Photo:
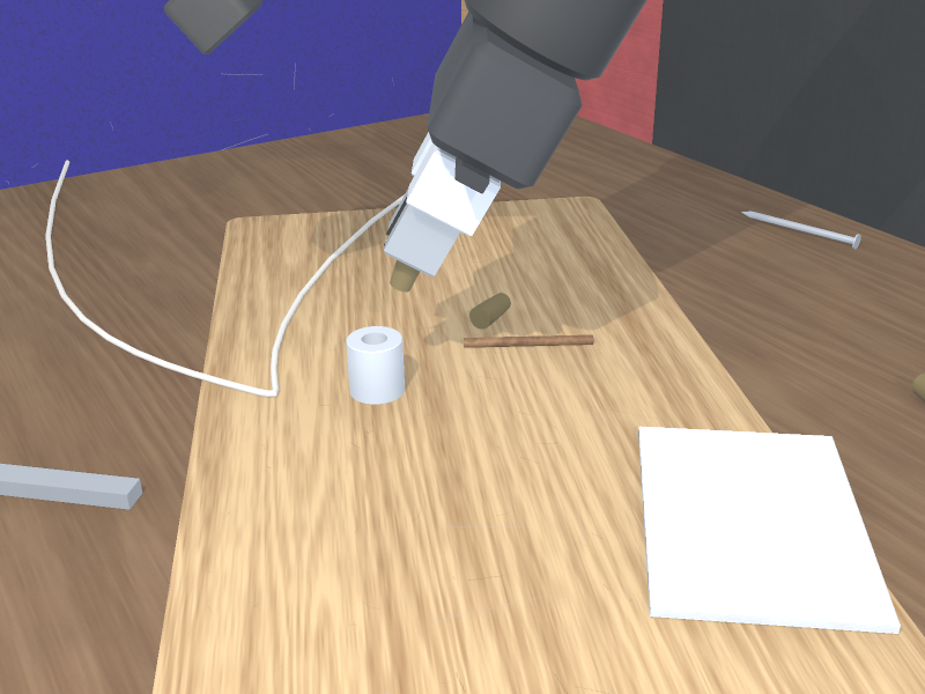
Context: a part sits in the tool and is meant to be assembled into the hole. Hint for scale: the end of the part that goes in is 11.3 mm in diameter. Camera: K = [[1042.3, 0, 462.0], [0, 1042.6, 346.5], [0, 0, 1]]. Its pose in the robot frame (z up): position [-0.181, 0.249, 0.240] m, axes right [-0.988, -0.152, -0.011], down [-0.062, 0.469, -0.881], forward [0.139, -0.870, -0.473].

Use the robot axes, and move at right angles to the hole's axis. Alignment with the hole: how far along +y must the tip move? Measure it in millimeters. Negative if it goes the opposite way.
4.4

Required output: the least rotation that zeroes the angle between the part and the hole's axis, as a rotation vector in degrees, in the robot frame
[-2, 22, 0]

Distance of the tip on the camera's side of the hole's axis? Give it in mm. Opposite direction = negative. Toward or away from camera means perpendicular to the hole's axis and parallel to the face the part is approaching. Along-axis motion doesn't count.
-1.5

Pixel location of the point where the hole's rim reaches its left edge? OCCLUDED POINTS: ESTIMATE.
(361, 339)

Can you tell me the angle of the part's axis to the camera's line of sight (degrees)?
64

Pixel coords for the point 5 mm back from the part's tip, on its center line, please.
(404, 276)

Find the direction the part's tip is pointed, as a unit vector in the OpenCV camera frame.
[-0.37, 0.81, 0.46]

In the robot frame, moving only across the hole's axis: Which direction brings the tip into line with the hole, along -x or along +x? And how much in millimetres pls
11.7 mm +x

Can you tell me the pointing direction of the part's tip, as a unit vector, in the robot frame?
[0.38, 0.03, -0.92]

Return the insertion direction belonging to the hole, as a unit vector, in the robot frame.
[0.00, 0.00, -1.00]

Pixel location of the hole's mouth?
(374, 338)

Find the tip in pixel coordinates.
(400, 285)

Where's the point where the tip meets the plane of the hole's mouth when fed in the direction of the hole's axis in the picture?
(402, 335)

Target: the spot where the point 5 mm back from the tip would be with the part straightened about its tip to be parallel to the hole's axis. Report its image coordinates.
(399, 275)

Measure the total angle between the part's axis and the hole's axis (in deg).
22
